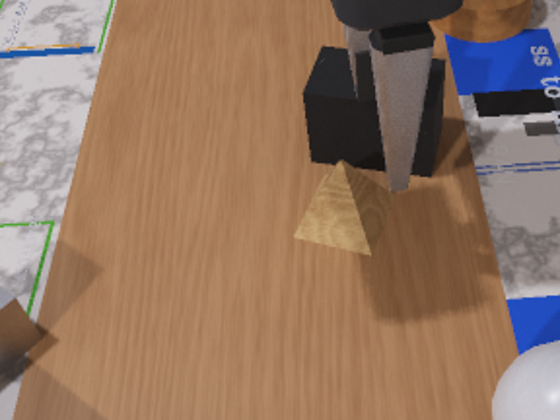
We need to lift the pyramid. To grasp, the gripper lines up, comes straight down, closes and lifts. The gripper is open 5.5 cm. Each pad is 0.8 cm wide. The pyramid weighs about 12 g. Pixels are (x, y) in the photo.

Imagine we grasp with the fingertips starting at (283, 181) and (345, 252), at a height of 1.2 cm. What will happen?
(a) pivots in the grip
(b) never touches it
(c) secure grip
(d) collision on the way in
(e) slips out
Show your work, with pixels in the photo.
Way in: clear.
The fingers overlap it by 0.8 cm from their tips.
They meet a corner or a slope.
That's too steep for friction to hold.
Answer: e
